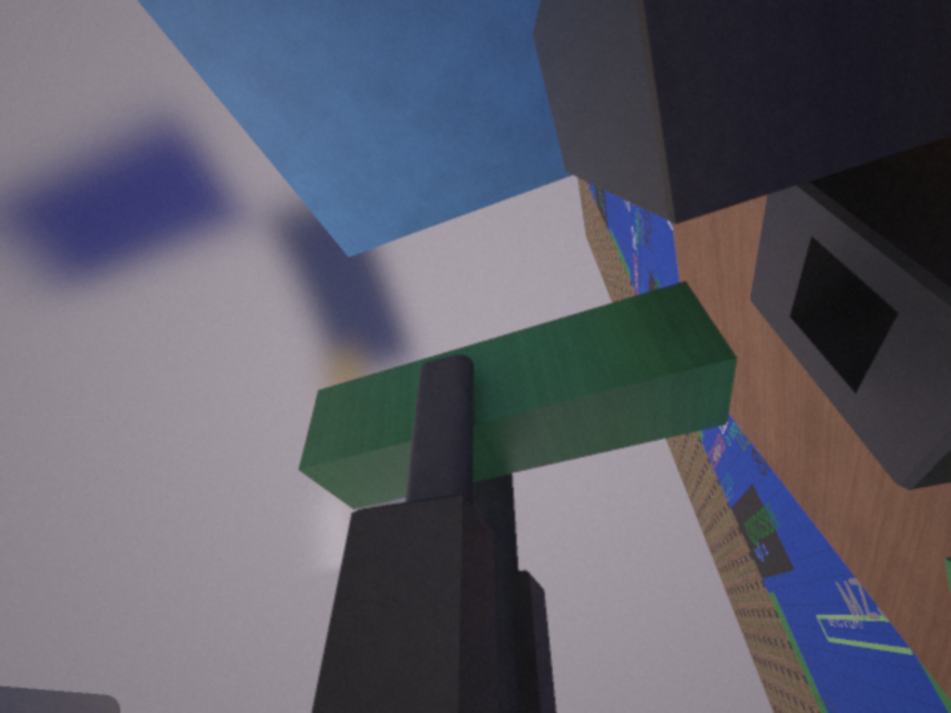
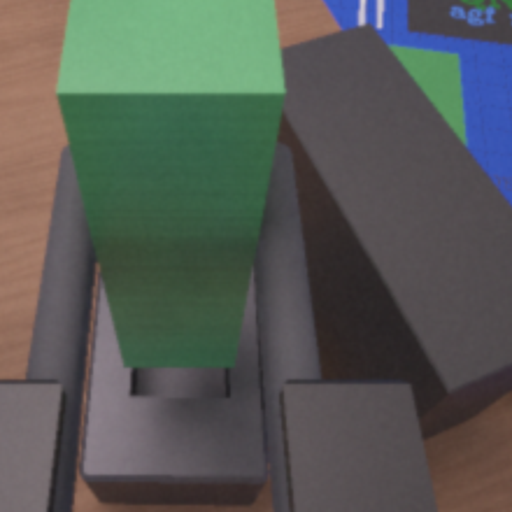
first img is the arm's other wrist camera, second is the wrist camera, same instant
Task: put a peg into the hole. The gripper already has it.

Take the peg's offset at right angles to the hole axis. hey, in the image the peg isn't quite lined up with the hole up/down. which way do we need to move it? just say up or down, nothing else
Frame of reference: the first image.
up
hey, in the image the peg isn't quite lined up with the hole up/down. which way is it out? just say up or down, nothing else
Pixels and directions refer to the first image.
down
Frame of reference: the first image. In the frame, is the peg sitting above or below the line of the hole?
Below
